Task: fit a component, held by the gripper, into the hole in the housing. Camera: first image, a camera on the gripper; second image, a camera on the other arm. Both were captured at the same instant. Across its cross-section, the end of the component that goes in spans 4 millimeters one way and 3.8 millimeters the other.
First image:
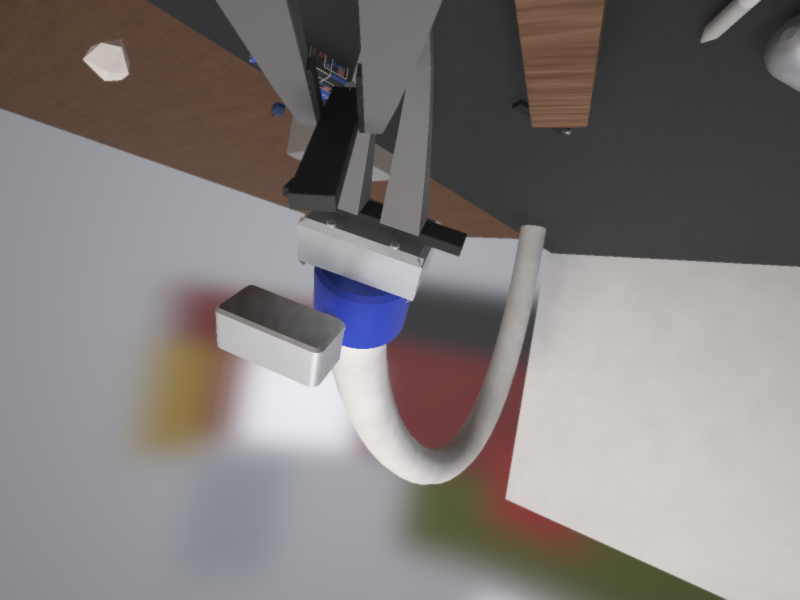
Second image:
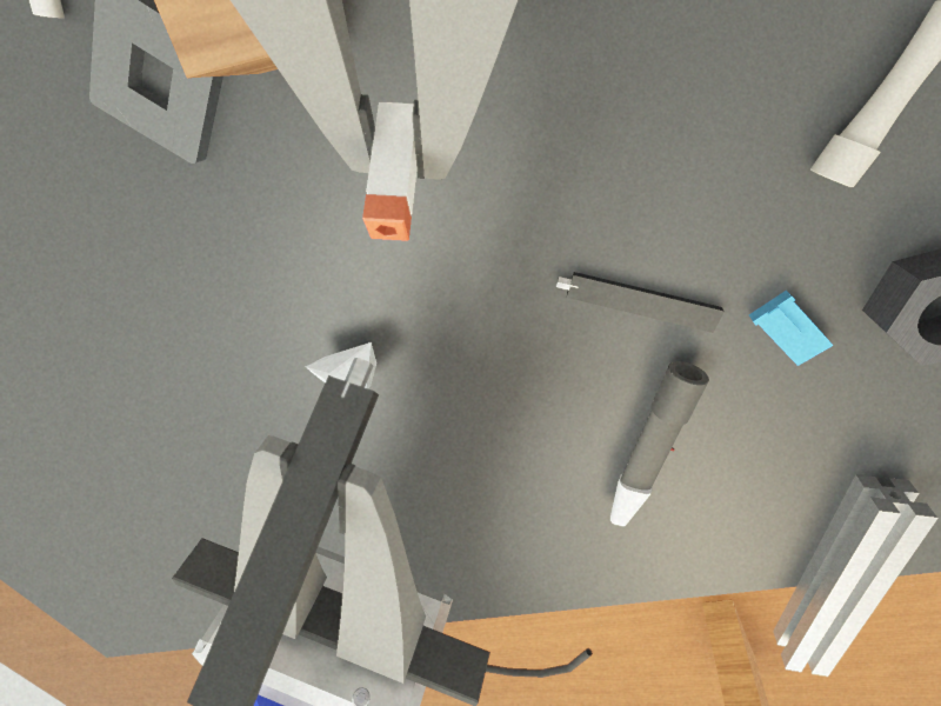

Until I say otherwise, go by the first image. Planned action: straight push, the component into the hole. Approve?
No. Tilt the component's back end 15° to the left, pivoting on its tip. Twist it 4° clockwise, as seen from its back end. Move the component 1 mm to the left and 1 mm toward the top of the picture. Then slide it straight in.
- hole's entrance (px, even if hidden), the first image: (381, 54)
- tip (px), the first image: (351, 87)
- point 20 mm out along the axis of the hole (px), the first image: (360, 73)
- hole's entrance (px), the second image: (386, 231)
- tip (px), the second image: (364, 361)
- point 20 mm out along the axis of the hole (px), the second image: (375, 321)
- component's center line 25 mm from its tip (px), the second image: (310, 488)
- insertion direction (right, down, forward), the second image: [0.07, -0.96, 0.25]
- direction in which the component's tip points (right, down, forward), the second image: [0.33, -0.91, 0.23]
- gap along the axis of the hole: 29 mm
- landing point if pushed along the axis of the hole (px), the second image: (381, 227)
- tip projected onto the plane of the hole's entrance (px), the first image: (383, 59)

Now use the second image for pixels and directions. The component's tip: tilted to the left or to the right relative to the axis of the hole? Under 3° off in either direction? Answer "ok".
right
